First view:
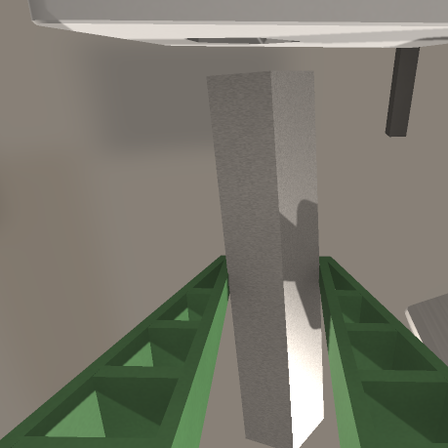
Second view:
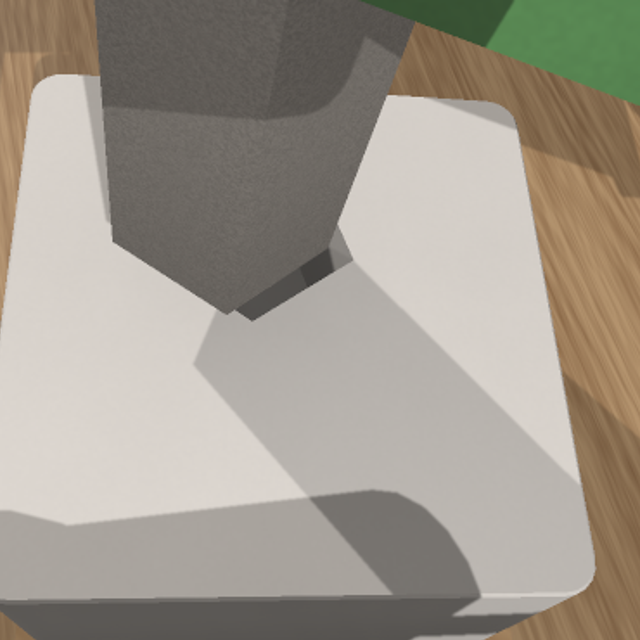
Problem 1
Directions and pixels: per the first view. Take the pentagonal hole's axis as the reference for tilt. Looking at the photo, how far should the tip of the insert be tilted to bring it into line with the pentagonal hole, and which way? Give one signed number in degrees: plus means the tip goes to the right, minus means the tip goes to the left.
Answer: 4°

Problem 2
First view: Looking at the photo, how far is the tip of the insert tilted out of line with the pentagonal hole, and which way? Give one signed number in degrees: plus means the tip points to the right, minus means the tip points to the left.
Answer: -4°

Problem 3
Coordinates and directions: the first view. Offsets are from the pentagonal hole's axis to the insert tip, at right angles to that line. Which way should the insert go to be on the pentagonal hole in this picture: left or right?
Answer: left

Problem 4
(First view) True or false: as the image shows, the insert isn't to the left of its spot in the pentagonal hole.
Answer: True

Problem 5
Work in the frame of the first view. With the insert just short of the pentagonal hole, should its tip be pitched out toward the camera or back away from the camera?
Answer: Out toward the camera

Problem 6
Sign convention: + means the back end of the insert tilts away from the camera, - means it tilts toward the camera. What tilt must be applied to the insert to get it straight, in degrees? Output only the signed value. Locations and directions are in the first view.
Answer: +4

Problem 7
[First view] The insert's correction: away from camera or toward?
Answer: Toward the camera.

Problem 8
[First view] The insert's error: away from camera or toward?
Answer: Away from the camera.
